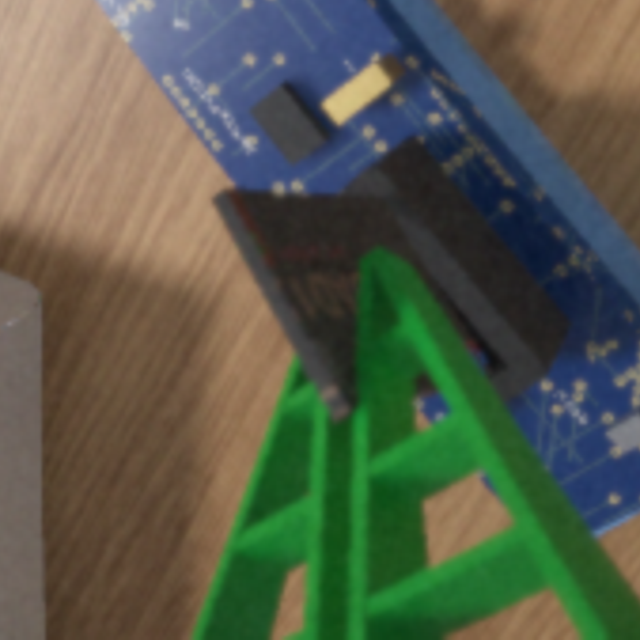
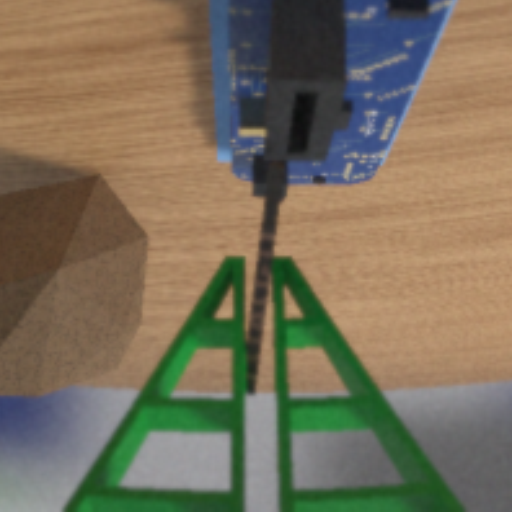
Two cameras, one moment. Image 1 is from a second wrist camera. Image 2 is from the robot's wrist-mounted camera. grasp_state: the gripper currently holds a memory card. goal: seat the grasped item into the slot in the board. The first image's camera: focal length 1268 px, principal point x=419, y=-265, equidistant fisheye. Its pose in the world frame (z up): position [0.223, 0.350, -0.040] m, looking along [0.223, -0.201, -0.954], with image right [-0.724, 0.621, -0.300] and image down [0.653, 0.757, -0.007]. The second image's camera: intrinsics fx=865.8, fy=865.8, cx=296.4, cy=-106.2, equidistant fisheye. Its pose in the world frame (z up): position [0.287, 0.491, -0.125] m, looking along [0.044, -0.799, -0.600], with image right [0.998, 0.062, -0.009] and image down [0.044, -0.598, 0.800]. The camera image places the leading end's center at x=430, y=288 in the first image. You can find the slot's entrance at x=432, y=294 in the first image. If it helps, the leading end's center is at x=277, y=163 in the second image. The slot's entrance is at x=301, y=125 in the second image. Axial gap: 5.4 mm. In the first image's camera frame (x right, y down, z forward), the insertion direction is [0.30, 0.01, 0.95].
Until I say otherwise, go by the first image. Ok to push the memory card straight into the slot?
Not yet. Tilt the memory card's rear end 9° right and 19° toward the bottom of the picture, pivoting on its leading end. Shift the memory card 1 mm left and 3 mm toward the bottom of the picture. Then slide it straight in.
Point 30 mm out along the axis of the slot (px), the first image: x=339, y=414
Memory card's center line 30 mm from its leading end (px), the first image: x=288, y=301
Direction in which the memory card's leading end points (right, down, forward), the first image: [0.43, 0.34, 0.84]
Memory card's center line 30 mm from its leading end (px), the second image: x=252, y=359
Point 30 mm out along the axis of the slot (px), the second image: x=299, y=327
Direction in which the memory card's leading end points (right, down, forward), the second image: [0.12, -0.95, 0.28]
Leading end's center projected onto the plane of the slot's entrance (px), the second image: x=278, y=129
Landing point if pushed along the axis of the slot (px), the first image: x=444, y=270
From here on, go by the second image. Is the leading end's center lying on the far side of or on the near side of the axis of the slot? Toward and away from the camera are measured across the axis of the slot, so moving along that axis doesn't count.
Far side
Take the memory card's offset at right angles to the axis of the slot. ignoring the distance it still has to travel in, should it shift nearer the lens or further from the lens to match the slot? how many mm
nearer the lens, 1 mm
